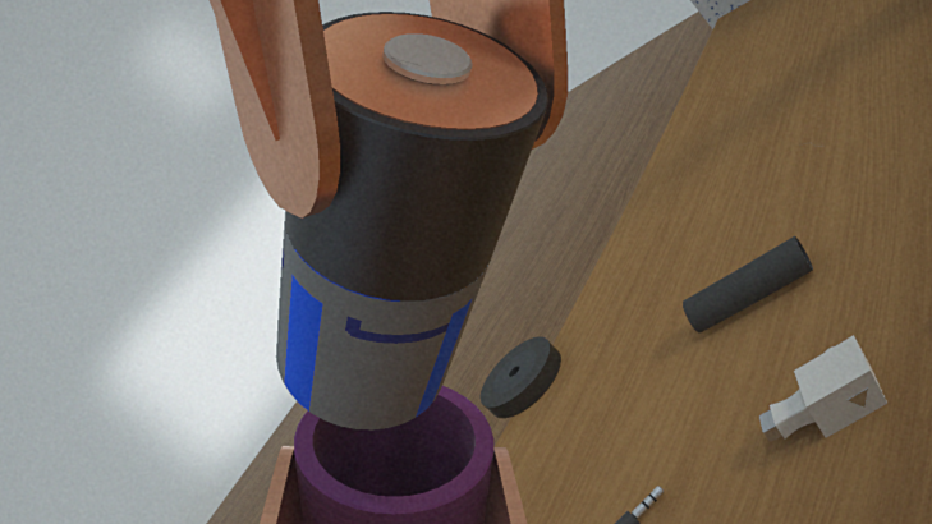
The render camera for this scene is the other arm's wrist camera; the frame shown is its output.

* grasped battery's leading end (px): x=361, y=357
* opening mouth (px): x=393, y=436
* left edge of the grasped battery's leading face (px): x=276, y=350
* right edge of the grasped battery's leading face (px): x=444, y=364
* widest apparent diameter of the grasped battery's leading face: 170 px
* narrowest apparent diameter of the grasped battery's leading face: 135 px
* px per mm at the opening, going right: 6.0
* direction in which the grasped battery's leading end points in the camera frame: [-0.17, 0.61, 0.77]
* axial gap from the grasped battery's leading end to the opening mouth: 16 mm
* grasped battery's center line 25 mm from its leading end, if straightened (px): x=357, y=205
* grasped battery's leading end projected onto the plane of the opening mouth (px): x=363, y=434
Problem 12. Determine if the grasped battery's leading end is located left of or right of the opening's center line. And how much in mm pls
5 mm left
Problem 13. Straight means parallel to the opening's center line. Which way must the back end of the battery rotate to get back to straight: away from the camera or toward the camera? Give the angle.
Away from the camera, 17°
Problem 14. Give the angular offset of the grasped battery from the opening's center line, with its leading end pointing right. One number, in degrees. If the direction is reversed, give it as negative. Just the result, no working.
-9
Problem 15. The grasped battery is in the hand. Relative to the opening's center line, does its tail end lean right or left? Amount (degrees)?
9° right
